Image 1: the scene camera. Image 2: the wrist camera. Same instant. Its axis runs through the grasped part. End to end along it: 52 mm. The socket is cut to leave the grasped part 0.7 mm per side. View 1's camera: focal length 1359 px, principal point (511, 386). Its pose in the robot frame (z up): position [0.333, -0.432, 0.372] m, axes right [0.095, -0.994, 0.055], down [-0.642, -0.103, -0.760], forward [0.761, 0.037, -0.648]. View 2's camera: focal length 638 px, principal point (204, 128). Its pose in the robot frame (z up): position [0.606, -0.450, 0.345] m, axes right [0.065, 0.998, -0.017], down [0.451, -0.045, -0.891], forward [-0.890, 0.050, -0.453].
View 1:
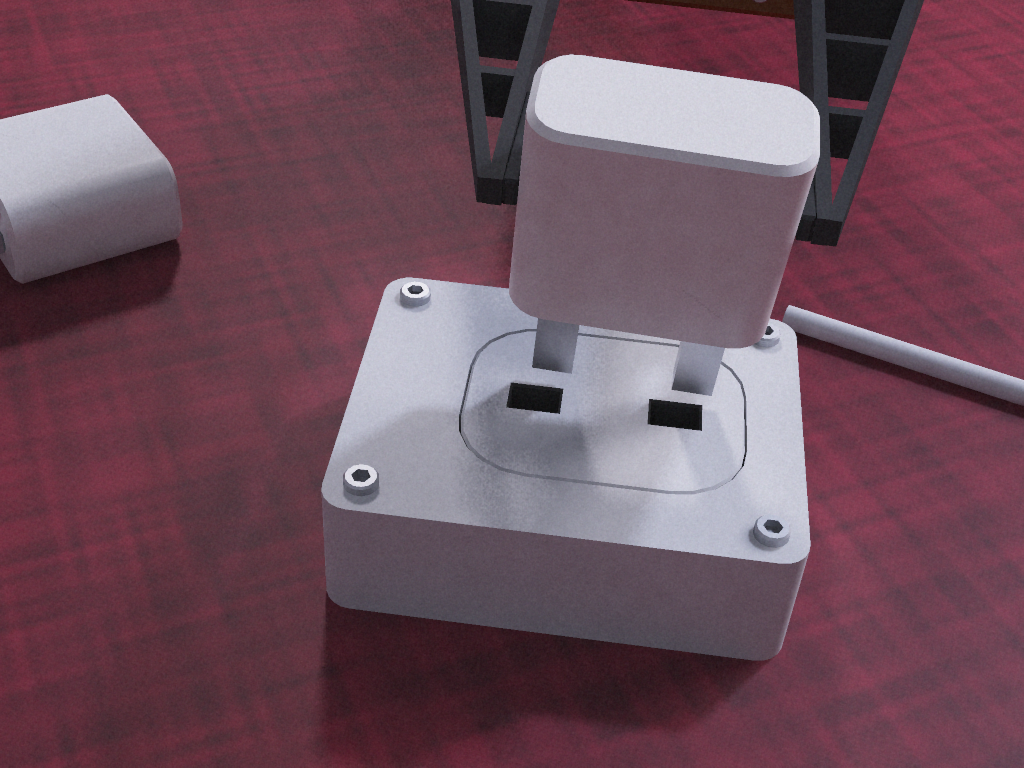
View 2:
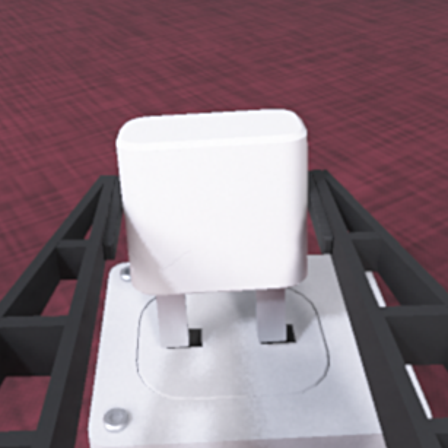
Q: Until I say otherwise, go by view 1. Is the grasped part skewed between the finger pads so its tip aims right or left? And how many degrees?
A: left, 2 deg

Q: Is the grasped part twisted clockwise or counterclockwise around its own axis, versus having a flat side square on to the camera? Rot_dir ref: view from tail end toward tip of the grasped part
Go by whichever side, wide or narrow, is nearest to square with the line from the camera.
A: counterclockwise

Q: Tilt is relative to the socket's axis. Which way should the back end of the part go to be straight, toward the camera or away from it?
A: Away from the camera, by 8°.

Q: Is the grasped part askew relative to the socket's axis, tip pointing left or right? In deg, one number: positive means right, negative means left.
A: -2

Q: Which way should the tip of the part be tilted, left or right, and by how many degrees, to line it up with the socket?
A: Right, 2 degrees

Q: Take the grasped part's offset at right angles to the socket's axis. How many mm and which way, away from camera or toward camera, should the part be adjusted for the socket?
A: 4.4 mm toward the camera.

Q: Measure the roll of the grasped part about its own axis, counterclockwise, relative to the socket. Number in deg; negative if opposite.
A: -1

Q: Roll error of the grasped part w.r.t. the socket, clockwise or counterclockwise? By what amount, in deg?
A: clockwise, 1 deg

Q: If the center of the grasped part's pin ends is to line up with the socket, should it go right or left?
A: left
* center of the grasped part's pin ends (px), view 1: (622, 374)
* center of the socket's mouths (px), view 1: (604, 406)
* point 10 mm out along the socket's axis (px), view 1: (611, 356)
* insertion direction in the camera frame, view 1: [-0.05, 0.76, 0.65]
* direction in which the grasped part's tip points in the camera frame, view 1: [-0.07, 0.65, 0.75]
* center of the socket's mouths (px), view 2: (230, 336)
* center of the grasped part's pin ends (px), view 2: (223, 340)
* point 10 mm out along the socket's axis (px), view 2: (230, 303)
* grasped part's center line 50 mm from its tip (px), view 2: (211, 134)
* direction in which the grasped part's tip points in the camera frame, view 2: [0.06, 0.95, 0.32]
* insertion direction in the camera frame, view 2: [0.02, 0.89, 0.45]
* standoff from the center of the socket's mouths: 3.2 mm
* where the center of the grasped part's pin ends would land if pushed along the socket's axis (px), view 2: (223, 350)
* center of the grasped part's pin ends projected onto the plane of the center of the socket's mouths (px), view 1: (620, 390)
